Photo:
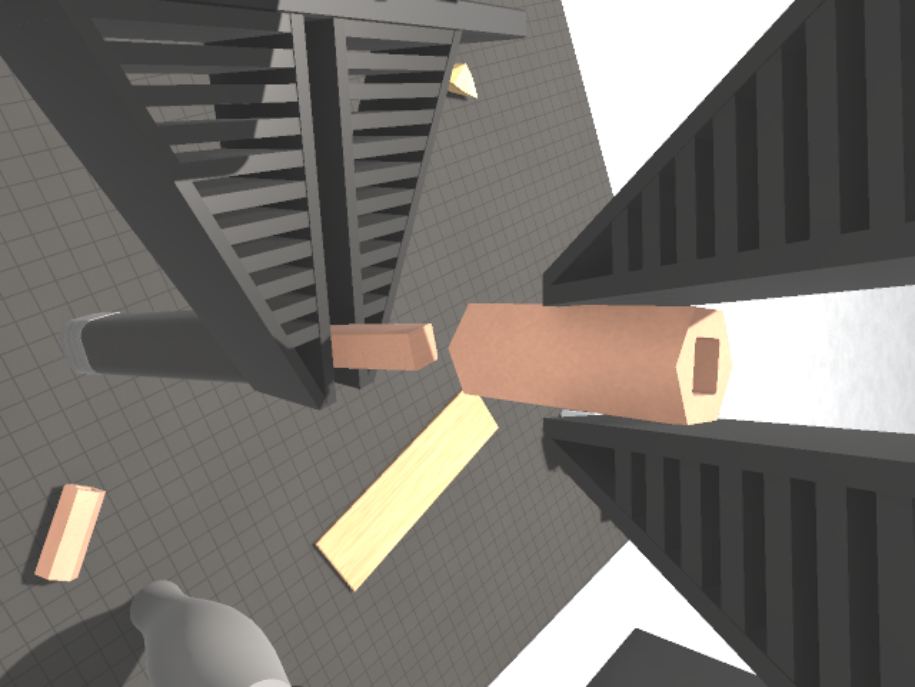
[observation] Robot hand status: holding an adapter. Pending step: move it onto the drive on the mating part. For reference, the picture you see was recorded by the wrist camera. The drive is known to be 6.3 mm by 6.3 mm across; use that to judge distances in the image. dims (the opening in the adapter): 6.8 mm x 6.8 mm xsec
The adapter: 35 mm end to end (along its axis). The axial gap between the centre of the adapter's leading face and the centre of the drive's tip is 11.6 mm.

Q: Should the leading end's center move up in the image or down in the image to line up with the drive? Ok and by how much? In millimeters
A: 0 mm

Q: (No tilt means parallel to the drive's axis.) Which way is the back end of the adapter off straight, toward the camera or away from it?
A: Toward the camera, by 8°.

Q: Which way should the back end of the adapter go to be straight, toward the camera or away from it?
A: Away from the camera, by 8°.

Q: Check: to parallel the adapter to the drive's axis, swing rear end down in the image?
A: No

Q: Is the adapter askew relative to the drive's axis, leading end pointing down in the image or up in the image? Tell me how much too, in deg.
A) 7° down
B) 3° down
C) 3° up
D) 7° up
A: C

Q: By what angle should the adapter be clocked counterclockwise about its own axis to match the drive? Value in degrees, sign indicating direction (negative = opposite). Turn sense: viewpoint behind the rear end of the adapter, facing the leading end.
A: 19
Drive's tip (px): (423, 346)
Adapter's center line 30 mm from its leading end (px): (665, 363)
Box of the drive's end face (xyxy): [407, 322, 438, 371]
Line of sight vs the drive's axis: 51°
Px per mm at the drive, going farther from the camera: 3.8
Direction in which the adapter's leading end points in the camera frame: [-0.72, -0.05, 0.69]
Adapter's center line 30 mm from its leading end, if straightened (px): (679, 351)
